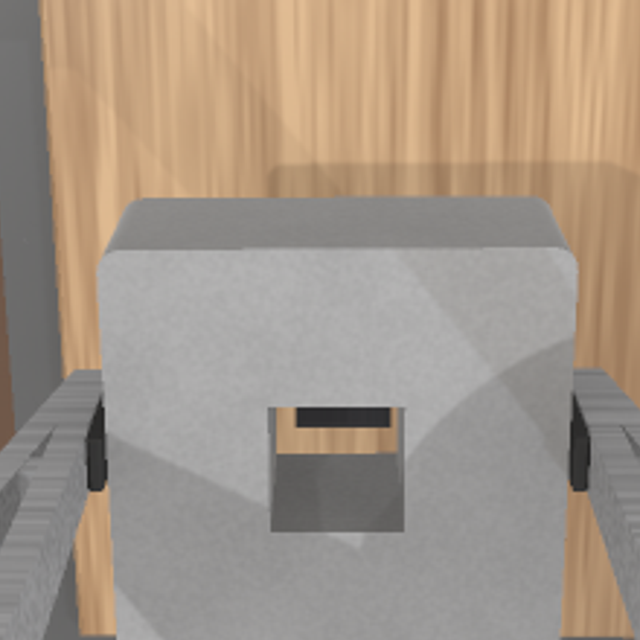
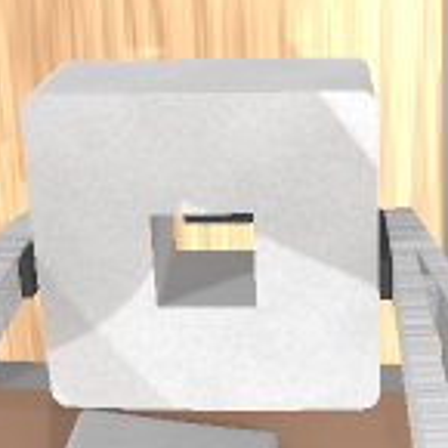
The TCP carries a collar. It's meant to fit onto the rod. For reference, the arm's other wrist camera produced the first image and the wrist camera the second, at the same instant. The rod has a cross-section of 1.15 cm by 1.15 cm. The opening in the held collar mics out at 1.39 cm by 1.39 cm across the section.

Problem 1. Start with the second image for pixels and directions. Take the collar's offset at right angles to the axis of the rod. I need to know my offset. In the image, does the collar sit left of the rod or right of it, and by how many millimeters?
Right of it, 0.9 mm
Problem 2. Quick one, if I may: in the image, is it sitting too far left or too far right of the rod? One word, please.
right
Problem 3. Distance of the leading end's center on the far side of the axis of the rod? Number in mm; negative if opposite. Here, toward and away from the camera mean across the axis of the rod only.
0.5
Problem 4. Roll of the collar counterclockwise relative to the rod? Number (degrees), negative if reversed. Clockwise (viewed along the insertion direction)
0.0
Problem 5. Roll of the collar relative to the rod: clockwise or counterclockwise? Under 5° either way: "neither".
neither
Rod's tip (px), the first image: (342, 385)
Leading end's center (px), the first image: (336, 397)
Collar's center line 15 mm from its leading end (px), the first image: (336, 448)
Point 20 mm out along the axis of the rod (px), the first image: (343, 452)
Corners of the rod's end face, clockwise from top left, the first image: (301, 347), (384, 346), (383, 423), (302, 423)
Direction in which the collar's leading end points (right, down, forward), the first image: [0.04, -0.34, 0.94]
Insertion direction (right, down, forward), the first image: [0.04, -0.34, 0.94]
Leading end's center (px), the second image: (217, 208)
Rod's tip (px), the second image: (216, 191)
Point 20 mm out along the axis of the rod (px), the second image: (202, 238)
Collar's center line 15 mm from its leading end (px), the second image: (208, 245)
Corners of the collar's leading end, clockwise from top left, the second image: (56, 60), (370, 56), (373, 342), (82, 342)
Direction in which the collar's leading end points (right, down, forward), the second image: [-0.03, -0.15, 0.99]
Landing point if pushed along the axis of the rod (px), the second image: (221, 196)
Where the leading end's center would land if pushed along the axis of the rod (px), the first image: (336, 379)
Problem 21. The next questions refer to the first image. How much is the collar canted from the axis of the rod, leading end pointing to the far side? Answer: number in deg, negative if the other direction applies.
0.1
